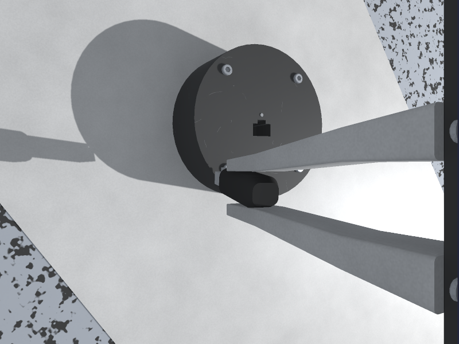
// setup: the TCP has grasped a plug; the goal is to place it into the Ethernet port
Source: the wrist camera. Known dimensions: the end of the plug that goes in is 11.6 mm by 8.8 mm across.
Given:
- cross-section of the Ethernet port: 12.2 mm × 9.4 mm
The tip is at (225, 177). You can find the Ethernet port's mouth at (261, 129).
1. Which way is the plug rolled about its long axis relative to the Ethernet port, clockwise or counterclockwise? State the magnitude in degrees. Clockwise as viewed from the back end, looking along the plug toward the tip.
clockwise, 1 degree
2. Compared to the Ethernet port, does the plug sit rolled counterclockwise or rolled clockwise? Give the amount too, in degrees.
clockwise, 1 degree
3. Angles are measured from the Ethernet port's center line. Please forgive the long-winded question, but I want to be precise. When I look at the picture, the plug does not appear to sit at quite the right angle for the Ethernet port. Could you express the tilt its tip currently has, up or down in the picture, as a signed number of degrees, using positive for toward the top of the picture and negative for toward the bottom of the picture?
+5°
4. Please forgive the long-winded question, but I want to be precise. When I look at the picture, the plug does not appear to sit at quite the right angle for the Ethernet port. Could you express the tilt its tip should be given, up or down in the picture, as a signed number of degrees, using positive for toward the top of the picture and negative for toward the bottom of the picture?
-5°
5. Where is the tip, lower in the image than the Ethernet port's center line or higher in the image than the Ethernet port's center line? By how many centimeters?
lower, 2.52 cm
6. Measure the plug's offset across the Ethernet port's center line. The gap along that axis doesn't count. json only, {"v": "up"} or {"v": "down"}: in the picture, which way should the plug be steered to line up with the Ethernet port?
{"v": "up"}
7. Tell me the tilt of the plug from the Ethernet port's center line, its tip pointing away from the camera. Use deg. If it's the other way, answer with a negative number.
11
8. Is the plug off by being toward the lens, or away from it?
Toward the lens, 28.7 mm.
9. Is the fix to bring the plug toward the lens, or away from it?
Away from the lens, 28.7 mm.
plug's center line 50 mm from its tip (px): (262, 193)
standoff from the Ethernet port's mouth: 0.46 cm
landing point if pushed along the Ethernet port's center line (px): (221, 177)
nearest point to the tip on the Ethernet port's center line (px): (266, 129)
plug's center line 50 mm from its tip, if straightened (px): (282, 180)
